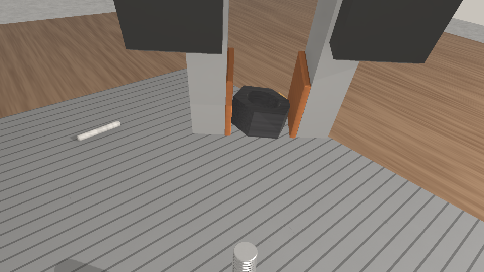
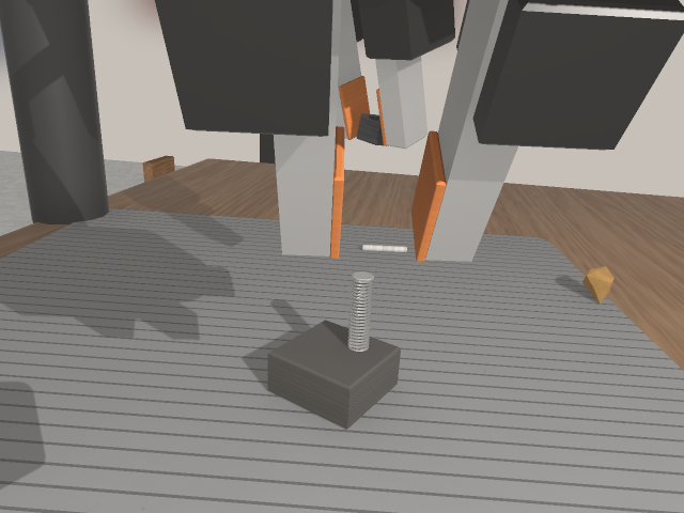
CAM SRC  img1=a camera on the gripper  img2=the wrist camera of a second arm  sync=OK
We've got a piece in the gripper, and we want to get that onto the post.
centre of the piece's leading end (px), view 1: x=256, y=123
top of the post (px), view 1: x=245, y=251
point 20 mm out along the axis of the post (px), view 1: x=248, y=215
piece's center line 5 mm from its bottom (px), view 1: x=260, y=109
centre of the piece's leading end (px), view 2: x=376, y=140
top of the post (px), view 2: x=363, y=275
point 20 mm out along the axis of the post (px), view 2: x=366, y=231
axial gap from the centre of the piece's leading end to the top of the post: 5.8 cm
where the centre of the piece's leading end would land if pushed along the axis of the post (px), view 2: x=366, y=274
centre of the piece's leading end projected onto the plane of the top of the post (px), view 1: x=245, y=245
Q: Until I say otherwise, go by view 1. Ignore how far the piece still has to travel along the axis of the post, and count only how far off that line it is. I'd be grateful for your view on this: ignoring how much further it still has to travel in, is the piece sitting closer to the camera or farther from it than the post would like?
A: farther
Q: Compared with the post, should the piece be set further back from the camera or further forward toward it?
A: Further forward
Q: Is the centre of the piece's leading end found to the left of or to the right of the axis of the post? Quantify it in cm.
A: 0.0 cm
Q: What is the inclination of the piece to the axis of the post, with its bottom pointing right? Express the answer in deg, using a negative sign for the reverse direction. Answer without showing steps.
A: -9
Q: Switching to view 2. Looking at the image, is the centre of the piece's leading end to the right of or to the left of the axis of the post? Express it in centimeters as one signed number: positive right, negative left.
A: 0.2
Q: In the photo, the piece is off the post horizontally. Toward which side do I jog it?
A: The left side
